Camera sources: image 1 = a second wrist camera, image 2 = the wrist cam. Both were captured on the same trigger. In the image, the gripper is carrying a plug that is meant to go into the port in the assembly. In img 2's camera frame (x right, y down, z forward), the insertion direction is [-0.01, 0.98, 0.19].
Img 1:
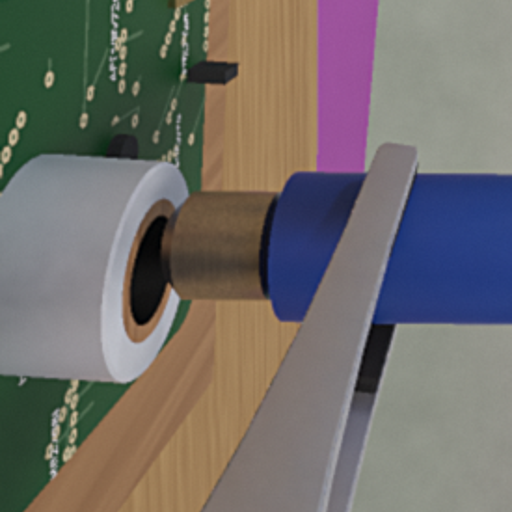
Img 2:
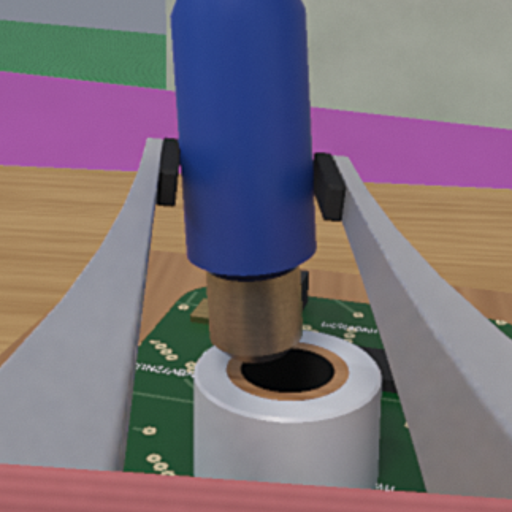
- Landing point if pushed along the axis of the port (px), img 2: [257, 370]
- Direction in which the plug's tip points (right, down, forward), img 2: [0.05, 0.98, 0.18]
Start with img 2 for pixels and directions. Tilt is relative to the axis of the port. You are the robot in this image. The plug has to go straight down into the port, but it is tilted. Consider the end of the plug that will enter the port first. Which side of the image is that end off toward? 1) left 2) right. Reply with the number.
2
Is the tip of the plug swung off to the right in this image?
Yes.
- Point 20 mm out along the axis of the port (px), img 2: [290, 230]
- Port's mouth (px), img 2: [287, 369]
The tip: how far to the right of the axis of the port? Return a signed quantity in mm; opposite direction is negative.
-4.2
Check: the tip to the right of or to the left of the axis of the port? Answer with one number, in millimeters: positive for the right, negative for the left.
-4.2
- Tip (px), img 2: [257, 347]
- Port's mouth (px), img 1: [151, 269]
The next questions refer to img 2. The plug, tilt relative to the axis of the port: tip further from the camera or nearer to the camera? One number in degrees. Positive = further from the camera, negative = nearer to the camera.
0
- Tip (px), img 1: [176, 244]
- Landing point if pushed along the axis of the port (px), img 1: [148, 242]
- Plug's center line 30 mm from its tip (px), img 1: [424, 247]
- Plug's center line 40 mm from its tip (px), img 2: [240, 58]
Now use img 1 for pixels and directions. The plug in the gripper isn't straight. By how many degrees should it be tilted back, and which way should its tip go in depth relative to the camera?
2°, tip toward the camera
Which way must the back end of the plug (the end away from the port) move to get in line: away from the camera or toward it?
Away from the camera
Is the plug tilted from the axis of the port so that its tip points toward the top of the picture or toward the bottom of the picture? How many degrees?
Down, 3°
